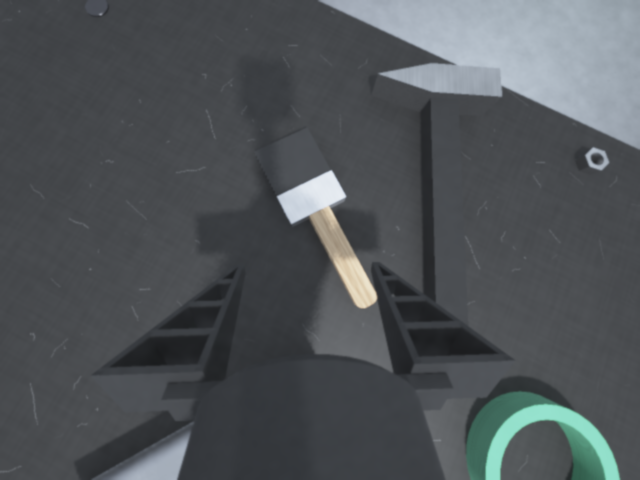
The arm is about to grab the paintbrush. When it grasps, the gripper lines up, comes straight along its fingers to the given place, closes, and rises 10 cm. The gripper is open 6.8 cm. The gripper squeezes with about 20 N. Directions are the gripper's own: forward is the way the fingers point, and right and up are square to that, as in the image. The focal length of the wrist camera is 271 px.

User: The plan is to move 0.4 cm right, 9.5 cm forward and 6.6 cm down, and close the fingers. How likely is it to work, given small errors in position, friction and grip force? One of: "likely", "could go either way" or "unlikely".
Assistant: unlikely

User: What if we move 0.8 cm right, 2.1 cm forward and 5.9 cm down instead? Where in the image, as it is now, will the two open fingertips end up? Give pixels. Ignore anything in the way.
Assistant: (273, 310) and (367, 308)

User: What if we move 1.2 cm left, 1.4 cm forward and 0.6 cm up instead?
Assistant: (225, 243) and (346, 241)

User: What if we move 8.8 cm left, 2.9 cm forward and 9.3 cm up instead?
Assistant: (2, 51) and (174, 54)

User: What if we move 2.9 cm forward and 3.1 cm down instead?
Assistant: (259, 274) and (357, 272)
